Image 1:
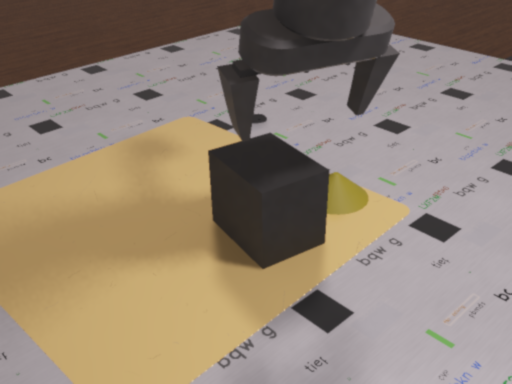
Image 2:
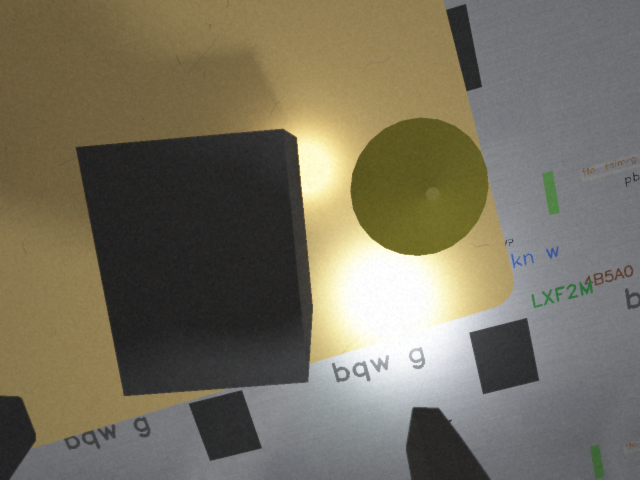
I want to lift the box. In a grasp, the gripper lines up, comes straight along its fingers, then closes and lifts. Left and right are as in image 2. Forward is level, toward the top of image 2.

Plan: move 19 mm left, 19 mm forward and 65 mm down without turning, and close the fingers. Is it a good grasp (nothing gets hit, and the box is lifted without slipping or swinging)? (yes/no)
yes
